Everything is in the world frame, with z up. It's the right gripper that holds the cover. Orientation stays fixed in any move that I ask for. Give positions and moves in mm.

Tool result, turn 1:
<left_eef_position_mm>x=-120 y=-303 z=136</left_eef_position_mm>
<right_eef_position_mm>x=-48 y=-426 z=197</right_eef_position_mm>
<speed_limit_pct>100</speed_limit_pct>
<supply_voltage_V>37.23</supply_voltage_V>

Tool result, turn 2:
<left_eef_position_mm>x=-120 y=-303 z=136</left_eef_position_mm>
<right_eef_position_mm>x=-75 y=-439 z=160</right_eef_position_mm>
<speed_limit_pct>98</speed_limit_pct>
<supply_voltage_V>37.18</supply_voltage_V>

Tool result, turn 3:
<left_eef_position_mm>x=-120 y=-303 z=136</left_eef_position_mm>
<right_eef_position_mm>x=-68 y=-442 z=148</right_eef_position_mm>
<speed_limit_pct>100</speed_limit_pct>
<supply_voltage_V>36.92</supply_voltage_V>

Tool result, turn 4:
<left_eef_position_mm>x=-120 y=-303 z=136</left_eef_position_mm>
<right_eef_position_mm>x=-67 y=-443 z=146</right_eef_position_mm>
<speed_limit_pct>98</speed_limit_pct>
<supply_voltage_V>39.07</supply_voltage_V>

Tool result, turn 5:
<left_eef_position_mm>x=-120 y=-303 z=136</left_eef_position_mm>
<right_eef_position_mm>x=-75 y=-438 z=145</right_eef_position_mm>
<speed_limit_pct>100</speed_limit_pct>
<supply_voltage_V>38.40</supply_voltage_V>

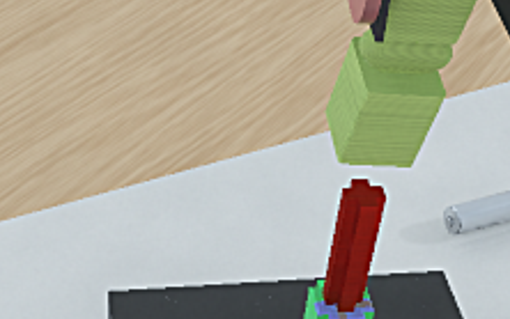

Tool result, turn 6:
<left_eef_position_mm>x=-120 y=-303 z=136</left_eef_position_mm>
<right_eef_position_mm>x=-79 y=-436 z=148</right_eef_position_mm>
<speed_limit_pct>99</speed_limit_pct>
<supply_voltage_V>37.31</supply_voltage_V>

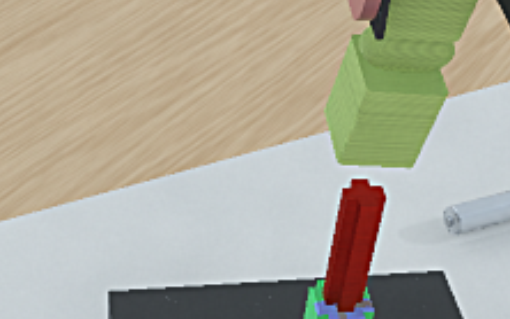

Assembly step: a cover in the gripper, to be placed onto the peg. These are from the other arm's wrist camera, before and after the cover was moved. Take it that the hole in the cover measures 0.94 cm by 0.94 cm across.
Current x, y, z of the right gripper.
x=-79 y=-436 z=148
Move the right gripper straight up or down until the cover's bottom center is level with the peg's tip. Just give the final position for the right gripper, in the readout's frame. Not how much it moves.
x=-79 y=-436 z=137
